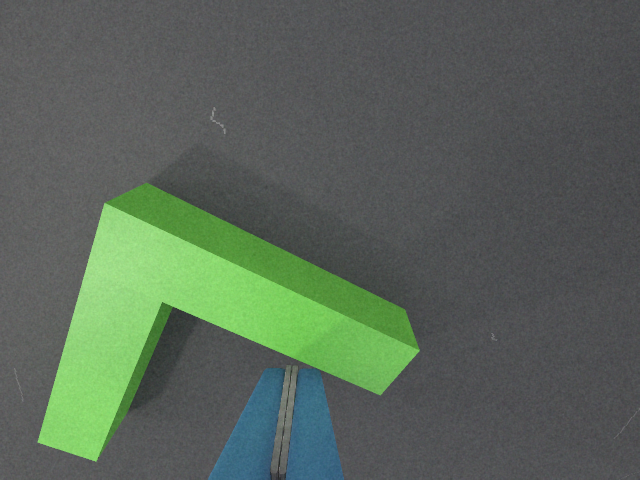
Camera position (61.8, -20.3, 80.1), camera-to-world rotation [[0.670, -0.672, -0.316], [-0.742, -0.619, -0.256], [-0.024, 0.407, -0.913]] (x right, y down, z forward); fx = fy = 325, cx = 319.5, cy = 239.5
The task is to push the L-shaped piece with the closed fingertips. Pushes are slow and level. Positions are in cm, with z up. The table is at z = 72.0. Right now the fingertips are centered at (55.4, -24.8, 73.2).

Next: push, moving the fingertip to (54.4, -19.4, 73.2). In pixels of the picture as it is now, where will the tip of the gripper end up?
(113, 300)

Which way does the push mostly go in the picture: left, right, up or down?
left

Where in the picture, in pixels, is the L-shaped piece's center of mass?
(189, 324)

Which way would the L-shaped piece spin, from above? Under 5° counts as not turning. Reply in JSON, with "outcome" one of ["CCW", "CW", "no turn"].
{"outcome": "no turn"}
